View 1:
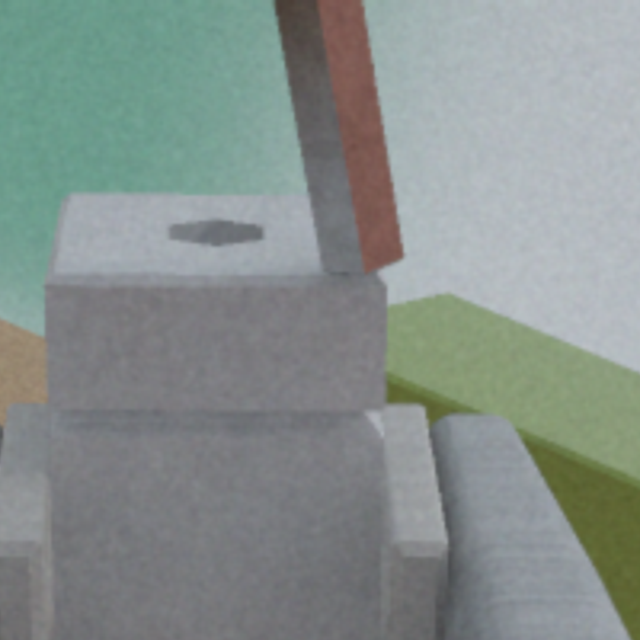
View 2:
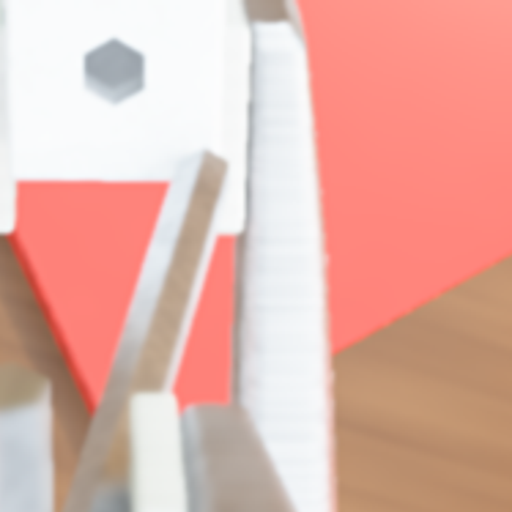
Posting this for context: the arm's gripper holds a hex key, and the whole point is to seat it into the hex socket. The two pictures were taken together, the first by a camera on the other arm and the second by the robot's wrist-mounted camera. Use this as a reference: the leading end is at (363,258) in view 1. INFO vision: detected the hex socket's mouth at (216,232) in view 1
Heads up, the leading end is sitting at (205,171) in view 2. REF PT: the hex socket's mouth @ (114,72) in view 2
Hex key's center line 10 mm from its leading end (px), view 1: (324,34)
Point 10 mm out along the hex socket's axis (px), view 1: (215,4)
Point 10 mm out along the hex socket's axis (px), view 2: (116,113)
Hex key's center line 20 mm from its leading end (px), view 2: (159,320)
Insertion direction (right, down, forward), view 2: [-0.05, -0.48, 0.87]
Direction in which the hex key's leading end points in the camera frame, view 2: [0.14, -0.62, 0.77]
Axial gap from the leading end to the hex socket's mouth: 1 mm
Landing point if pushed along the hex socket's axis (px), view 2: (204,168)
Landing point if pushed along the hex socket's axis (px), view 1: (362,272)
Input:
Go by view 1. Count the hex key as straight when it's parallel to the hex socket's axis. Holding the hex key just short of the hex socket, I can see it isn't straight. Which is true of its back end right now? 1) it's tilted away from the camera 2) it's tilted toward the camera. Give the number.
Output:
2
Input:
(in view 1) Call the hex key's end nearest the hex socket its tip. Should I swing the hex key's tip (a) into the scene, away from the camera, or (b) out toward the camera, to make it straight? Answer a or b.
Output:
b
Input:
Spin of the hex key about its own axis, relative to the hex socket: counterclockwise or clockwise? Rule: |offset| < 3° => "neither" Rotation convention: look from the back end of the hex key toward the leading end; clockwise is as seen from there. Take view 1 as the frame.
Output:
neither
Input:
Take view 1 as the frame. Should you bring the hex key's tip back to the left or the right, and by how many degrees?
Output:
The left, 10°
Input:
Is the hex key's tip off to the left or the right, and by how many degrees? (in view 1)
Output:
The right, 10°
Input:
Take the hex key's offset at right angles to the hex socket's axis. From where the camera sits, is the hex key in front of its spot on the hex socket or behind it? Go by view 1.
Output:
in front
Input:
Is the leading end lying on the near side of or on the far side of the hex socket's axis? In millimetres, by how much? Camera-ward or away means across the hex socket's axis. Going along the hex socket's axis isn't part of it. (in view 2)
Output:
7 mm to the far side
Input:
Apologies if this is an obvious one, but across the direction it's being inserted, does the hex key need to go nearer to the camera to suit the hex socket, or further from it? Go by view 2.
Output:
nearer
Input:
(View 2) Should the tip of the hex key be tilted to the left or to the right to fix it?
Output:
The tip should be tilted to the left.
